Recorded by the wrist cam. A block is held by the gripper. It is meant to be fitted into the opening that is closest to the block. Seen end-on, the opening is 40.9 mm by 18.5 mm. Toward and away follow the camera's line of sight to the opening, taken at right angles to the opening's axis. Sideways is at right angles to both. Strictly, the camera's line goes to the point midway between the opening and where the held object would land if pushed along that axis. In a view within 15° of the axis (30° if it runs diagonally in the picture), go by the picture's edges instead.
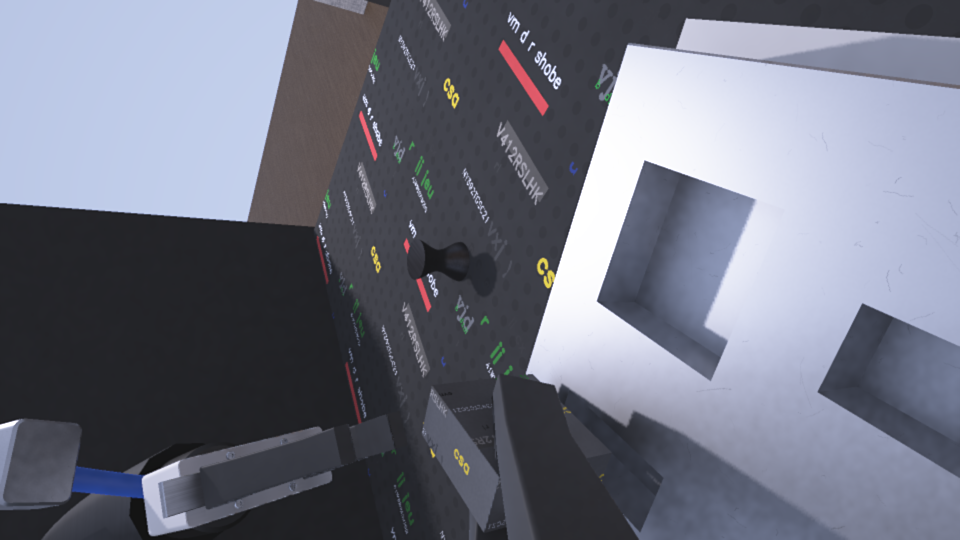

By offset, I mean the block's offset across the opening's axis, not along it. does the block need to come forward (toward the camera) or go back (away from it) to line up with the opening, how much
forward, 10.4 mm

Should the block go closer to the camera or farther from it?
Closer

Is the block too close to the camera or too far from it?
Too far

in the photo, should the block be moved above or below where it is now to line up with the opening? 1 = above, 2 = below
2

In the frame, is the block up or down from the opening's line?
It's up from the line in the frame.

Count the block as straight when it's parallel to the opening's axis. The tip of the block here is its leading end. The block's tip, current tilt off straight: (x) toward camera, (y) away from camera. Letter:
x
